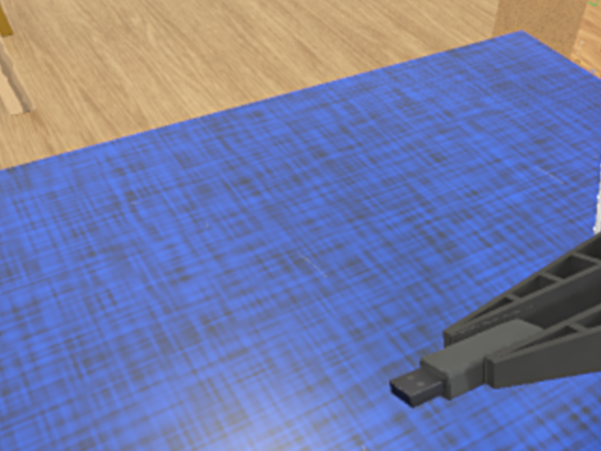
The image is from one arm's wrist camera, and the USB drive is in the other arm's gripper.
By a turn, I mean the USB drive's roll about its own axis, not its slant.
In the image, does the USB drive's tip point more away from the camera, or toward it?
Toward
